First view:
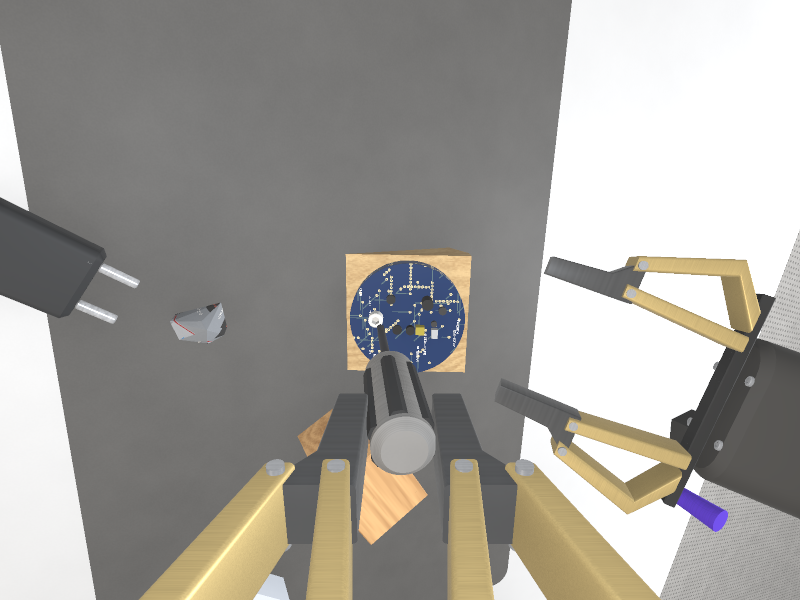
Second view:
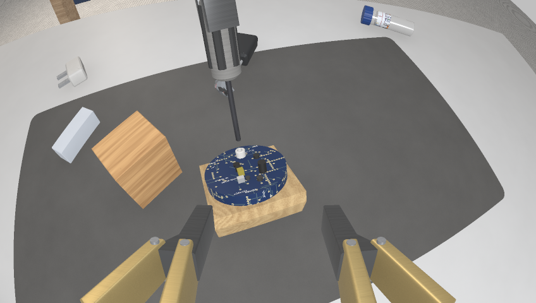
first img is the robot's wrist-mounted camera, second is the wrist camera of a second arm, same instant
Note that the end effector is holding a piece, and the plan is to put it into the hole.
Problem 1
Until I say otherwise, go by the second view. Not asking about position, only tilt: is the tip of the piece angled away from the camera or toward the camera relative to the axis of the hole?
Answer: Away

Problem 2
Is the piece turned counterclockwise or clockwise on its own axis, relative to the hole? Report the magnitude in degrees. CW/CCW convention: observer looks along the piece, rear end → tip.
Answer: Unclear from this view: somewhere between 18.0 deg clockwise and 16.0 deg counterclockwise. A closer look or another angle would help.

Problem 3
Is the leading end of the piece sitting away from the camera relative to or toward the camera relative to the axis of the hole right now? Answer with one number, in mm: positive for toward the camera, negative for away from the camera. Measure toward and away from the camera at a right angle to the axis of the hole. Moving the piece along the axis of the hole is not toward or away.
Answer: 3.3

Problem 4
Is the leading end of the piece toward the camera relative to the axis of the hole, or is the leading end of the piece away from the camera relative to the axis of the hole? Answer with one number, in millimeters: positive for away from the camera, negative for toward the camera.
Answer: -3.3
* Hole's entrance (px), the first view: [375, 320]
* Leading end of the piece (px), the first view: [380, 327]
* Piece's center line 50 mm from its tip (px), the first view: [387, 366]
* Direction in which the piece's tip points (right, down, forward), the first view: [-0.10, -0.27, 0.96]
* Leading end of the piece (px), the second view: [238, 140]
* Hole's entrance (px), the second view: [239, 149]
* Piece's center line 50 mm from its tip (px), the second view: [228, 83]
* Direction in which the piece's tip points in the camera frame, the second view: [0.08, 0.77, 0.64]
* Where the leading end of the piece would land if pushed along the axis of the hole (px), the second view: [240, 151]
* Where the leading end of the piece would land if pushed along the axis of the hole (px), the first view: [381, 320]
